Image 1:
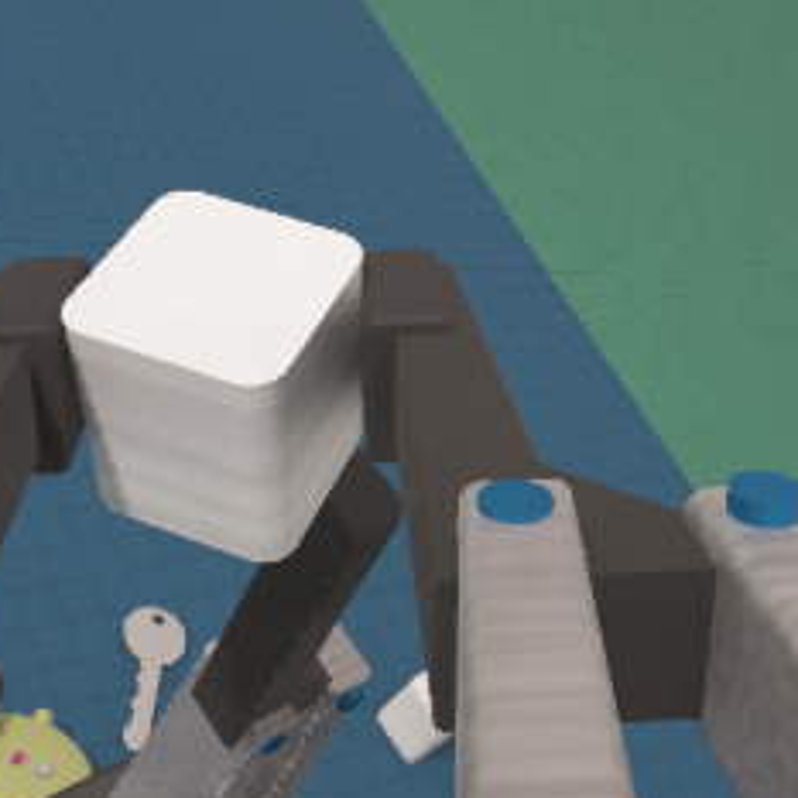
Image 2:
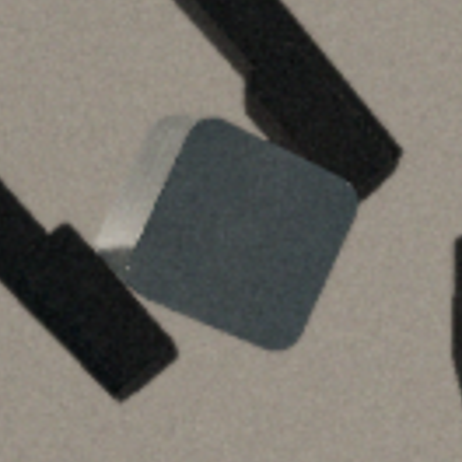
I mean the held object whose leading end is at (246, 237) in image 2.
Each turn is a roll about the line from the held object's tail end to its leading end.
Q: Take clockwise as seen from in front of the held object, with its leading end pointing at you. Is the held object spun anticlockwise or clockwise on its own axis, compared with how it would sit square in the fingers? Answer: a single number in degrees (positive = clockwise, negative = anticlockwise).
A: -26
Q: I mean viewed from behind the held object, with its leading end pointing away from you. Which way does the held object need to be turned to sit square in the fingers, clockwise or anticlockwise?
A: anticlockwise
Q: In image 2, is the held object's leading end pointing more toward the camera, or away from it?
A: toward
